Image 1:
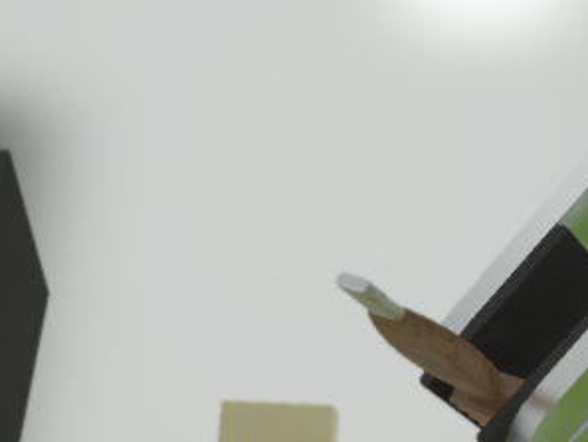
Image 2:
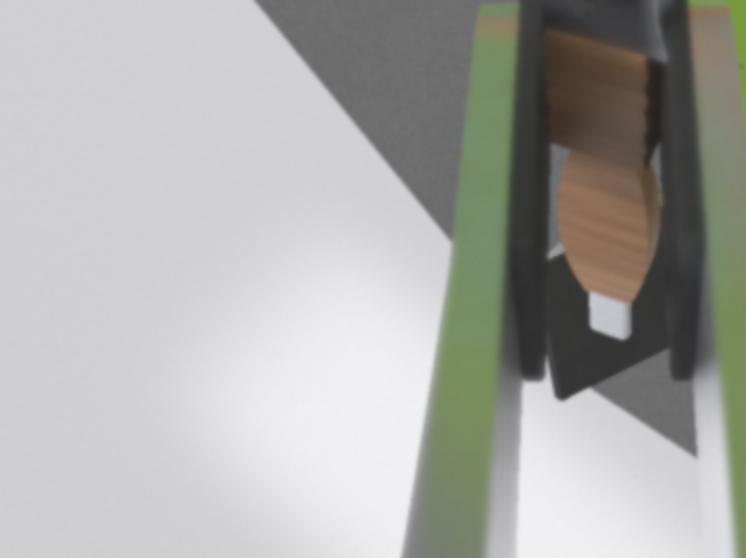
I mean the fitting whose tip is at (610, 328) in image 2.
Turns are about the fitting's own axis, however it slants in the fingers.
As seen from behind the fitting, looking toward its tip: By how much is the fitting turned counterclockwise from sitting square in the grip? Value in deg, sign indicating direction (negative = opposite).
-22

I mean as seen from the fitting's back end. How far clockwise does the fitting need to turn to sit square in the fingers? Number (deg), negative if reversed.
-22

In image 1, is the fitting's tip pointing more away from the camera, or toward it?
Toward

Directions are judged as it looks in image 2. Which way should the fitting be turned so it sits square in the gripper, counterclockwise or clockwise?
Counterclockwise
